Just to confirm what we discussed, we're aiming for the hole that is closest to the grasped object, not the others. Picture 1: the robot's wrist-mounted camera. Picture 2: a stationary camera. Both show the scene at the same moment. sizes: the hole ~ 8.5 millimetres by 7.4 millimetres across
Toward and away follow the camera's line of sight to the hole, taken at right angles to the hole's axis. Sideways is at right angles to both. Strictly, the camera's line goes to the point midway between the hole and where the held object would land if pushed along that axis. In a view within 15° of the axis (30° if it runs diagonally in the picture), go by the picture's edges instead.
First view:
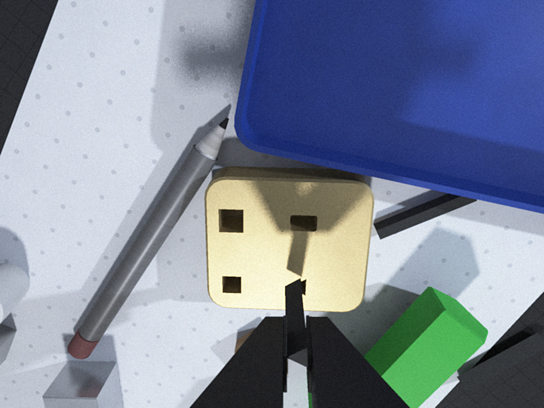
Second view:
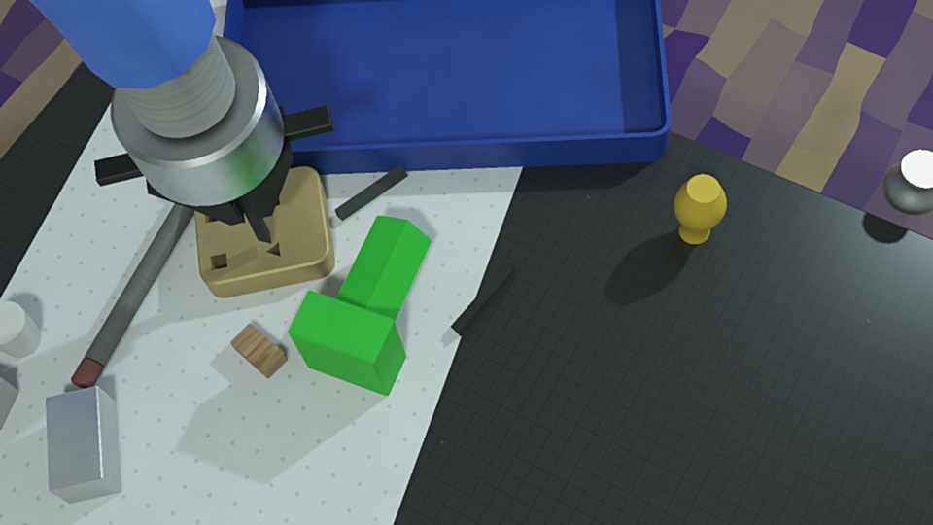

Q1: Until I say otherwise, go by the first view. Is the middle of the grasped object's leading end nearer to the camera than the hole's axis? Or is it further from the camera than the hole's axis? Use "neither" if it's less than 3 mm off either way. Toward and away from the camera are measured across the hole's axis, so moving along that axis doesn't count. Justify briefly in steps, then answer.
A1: The first view: tip at (295, 286), hole at (300, 287)
The second view: tip at (266, 238), hole at (275, 250)
Let g be the gap along the axis, d the offset away from the first view's camera, and s the offset to the right in the first view
s ≈ -2.1 mm
In the first view it looks -0.6 mm out along the axis: 0.51 g + 0.86 d + 0.01 s = -0.6
In the second view it looks 7.3 mm out along the axis: 0.52 g - 0.84 d - 0.19 s = 7.3
Solving: g = 6.2 mm, d = -4.4 mm
Answer: Nearer
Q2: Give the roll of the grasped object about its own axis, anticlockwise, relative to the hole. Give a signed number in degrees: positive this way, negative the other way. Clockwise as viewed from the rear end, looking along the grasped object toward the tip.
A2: +2
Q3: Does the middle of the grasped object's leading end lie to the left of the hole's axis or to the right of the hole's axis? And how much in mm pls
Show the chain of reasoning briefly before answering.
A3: Tip at (295, 286), hole at (300, 287)
Gap along the axis ≈ 6.3 mm
Pushed straight in, it lands at (295, 278)
Its miss has a component of 4.9 px to the left
Scale that way ≈ 2.29 px/mm
Offset = 4.9 / 2.29 = 2.1 mm
Answer: Left, 2.1 mm
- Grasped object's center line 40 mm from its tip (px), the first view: (299, 347)
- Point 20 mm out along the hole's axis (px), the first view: (302, 313)
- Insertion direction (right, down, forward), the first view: [0.03, -0.32, 0.95]
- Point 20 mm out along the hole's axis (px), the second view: (265, 232)
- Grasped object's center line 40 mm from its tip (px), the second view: (247, 200)
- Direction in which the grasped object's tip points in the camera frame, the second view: [0.07, 0.45, 0.89]
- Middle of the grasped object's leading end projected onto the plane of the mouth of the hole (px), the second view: (269, 244)
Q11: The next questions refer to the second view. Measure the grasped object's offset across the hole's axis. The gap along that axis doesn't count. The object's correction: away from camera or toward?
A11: Toward the camera.
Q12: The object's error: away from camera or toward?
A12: Away from the camera.
